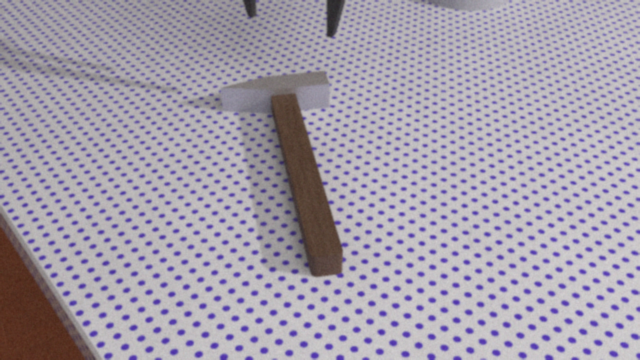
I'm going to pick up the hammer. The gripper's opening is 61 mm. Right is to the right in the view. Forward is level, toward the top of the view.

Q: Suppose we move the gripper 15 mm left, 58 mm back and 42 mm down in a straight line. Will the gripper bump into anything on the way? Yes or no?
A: No
